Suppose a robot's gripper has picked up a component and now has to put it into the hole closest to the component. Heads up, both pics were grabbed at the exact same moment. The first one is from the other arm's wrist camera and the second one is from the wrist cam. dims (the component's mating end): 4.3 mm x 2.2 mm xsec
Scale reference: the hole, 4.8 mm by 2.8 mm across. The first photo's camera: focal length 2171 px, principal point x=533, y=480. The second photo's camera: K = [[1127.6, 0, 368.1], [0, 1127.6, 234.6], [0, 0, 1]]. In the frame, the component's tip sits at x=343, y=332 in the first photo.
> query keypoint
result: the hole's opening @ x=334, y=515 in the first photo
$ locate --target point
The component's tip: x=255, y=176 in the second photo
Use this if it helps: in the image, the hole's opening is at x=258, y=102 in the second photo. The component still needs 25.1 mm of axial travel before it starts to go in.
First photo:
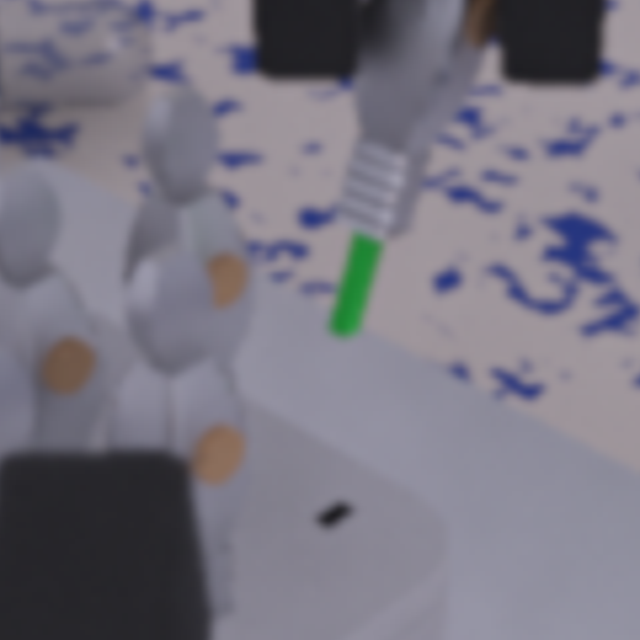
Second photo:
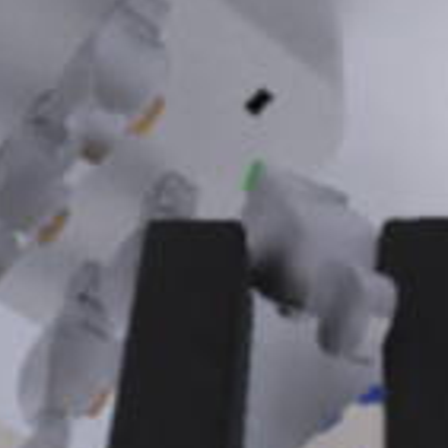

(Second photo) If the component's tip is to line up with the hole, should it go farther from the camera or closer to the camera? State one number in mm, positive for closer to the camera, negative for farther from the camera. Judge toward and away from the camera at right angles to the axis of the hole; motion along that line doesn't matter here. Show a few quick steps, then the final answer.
The second photo: leading end at x=255, y=176, hole at x=258, y=102
The first photo: leading end at x=343, y=332, hole at x=334, y=515
Let g be the gap along the axis, d the offset away from the second photo's camera, and s the offset to the right in the second photo
s ≈ 0.9 mm
In the second photo it looks 10.1 mm out along the axis: 0.46 g + 0.89 d = 10.1
In the first photo it looks 20.3 mm out along the axis: 0.77 g - 0.62 d - 0.13 s = 20.3
Solving: g = 25.2 mm, d = -1.7 mm
So: -1.7
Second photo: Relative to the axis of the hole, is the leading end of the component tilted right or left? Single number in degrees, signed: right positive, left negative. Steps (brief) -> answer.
Leading end at x=255, y=176
50 mm back along its center line: x=345, y=300
If it were straight, that would be at x=226, y=428
The difference has a component of 100.1 px right
At about 10.06 px/mm, that's 100.1 / 10.06 = 10.0 mm
Its rear end leans asin(10.0 / 50) = 12° that way, so its leading end points left
So: -12
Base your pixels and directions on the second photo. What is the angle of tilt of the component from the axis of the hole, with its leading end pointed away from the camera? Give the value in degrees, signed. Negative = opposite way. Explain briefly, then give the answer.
Leading end at x=255, y=176
50 mm back along its center line: x=345, y=300
If it were straight, that would be at x=226, y=428
The difference has a component of 117.9 px closer to the camera
At about 7.72 px/mm, that's 117.9 / 7.72 = 15.3 mm
Its rear end leans asin(15.3 / 50) = 18° that way, so its leading end points farther from the camera
So: 18
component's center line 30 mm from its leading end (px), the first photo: x=413, y=74
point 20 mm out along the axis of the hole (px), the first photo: x=332, y=377
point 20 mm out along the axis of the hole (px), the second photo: x=250, y=166
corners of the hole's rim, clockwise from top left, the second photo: x=261, y=86, x=275, y=96, x=256, y=117, x=242, y=107
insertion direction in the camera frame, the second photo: [-0.02, -0.56, 0.83]
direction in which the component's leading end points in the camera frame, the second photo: [-0.27, -0.29, 0.92]
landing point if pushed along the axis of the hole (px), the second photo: x=265, y=93
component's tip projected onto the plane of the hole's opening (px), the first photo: x=344, y=507
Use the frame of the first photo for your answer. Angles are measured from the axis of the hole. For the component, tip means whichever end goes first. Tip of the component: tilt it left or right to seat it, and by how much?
Right by 15°
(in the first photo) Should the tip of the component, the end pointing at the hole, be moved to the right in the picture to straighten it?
Yes
